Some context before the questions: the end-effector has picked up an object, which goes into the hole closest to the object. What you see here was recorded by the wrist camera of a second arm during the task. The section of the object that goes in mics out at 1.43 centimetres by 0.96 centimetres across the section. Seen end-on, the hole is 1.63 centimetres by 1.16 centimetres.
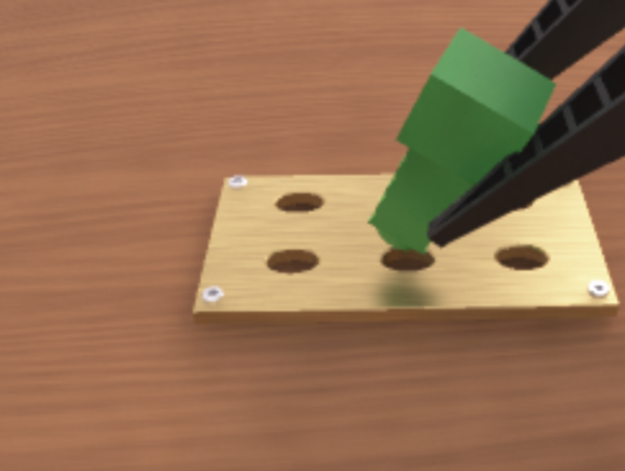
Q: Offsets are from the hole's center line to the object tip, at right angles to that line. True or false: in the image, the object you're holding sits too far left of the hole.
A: True

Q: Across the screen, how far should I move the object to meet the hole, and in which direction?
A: 3.3 mm to the right

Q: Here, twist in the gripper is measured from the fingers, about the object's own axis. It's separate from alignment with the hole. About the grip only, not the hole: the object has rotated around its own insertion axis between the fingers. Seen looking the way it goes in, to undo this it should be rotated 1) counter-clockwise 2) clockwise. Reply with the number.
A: 1

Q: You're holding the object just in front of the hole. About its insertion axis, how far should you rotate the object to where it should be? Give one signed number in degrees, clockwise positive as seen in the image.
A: -22.4°

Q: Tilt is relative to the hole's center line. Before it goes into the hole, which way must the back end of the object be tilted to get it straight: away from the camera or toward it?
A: The back end must be tilted 22.0° away from the camera.

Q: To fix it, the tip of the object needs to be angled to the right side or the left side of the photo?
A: It needs to be angled to the right side.

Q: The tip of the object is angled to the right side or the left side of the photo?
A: It is angled to the left side.

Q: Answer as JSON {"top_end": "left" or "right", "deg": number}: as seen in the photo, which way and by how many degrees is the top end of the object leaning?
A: {"top_end": "right", "deg": 17.4}
